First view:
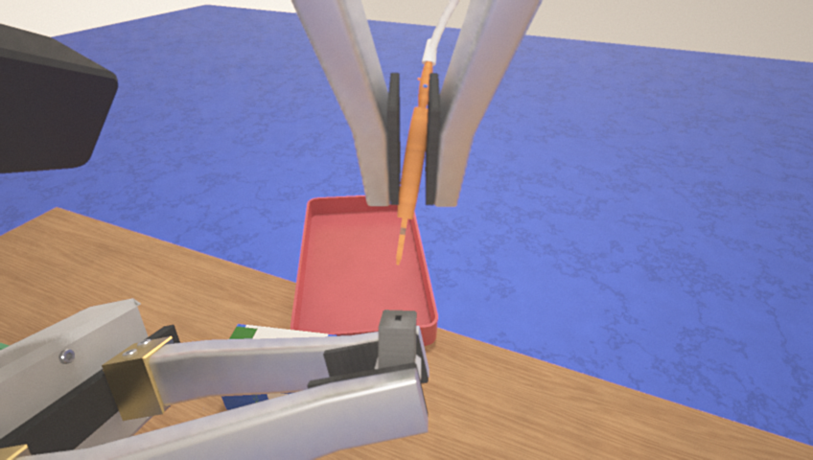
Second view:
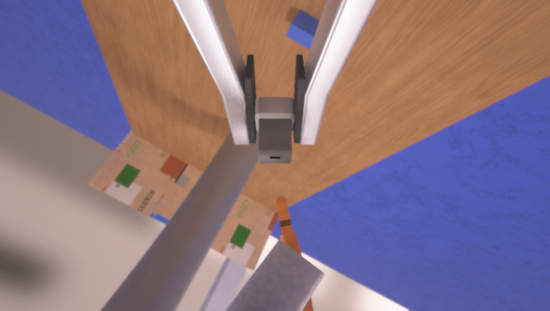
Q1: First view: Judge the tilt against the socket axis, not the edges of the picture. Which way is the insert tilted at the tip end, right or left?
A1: Left
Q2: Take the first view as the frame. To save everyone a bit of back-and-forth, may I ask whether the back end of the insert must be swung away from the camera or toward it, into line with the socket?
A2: Toward
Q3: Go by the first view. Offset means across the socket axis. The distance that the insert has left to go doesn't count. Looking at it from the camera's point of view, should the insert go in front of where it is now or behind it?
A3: front
